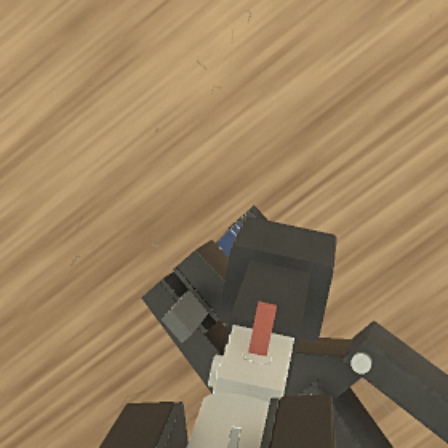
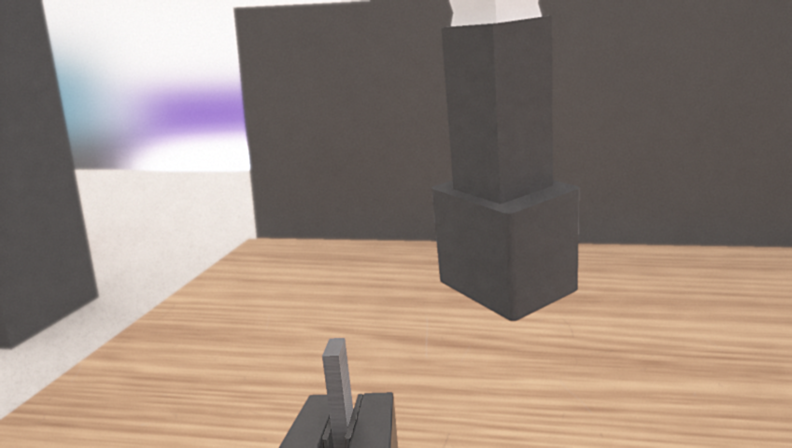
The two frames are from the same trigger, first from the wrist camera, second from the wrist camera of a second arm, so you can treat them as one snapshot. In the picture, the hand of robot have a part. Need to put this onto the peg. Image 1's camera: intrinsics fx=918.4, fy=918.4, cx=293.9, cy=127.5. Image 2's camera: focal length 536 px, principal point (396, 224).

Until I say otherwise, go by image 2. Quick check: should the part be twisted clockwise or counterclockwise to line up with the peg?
clockwise
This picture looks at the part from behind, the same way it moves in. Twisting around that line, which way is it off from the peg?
Counterclockwise.
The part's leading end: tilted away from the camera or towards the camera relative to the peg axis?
away
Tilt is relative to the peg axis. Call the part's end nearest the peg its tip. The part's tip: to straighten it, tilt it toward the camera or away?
Toward, by 7°.
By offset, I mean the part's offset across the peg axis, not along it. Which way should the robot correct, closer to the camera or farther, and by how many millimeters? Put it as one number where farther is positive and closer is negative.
+5.5 mm
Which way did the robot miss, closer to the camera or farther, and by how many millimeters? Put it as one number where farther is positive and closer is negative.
-5.5 mm
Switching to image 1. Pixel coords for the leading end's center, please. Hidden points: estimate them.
(284, 260)
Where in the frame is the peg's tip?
(176, 326)
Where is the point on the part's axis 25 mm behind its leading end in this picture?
(270, 311)
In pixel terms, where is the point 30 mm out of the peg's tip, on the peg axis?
(131, 379)
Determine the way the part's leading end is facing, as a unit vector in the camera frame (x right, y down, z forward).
[0.08, -0.21, 0.97]
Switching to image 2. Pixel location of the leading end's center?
(505, 285)
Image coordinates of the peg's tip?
(333, 346)
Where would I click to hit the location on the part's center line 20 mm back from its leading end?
(501, 171)
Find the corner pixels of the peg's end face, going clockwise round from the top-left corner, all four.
(329, 338), (345, 337), (338, 355), (321, 356)
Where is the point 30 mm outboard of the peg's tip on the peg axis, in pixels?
(314, 187)
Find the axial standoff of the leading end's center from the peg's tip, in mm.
11.6
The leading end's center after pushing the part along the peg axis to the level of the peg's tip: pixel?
(508, 348)
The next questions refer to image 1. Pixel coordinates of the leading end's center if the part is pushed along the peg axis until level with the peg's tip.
(292, 246)
